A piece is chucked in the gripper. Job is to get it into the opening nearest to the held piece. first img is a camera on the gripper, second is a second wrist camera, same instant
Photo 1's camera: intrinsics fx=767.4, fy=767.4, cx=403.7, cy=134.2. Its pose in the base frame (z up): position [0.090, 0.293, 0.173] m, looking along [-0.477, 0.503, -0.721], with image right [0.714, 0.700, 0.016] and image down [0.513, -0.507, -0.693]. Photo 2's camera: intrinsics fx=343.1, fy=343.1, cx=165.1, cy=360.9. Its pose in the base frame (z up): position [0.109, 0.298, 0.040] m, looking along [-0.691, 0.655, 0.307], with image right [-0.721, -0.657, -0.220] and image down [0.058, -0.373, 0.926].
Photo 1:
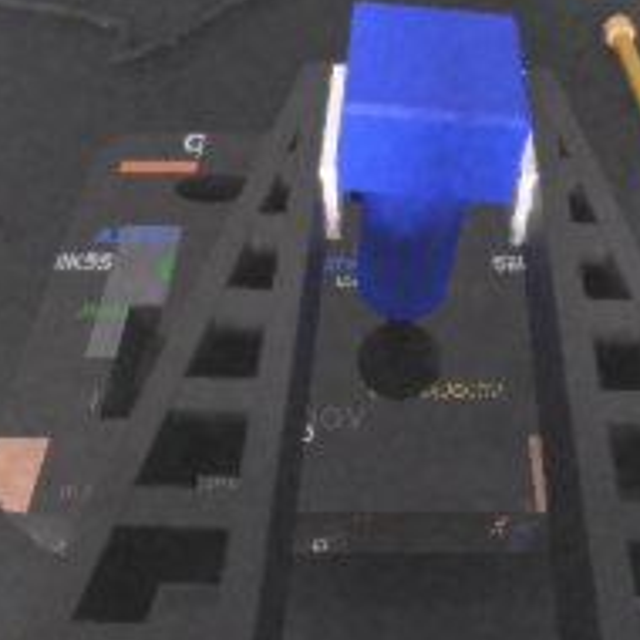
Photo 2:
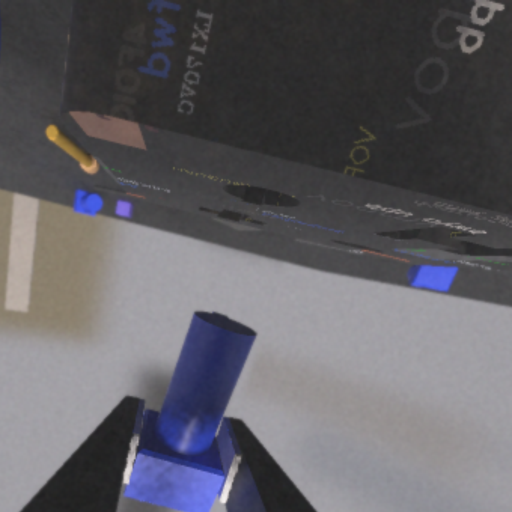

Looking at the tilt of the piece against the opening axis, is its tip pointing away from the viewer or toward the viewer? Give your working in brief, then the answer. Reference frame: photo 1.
If it were straight, the piece would be seen about 33° from end-on
It's seen about 35° from end-on
Its tail end leans 35 - 33 = 2° away from the viewer, so its tip points toward the viewer
Answer: Toward
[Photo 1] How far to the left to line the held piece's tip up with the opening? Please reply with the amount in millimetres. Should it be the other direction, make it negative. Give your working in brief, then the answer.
Tip at [401, 279], opening at [399, 359]
Gap along the axis ≈ 30.0 mm
Pushed straight in, it lands at [399, 359]
Its miss has a component of 0.4 px to the left
Scale that way ≈ 4.78 px/mm
Offset = 0.4 / 4.78 = 0.1 mm
Answer: -0.1
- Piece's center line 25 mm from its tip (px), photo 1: [415, 187]
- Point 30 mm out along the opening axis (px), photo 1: [401, 279]
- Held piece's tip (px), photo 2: [225, 322]
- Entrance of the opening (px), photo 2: [260, 196]
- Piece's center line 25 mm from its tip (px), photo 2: [193, 406]
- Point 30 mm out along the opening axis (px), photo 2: [225, 322]
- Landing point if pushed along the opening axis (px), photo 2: [261, 196]
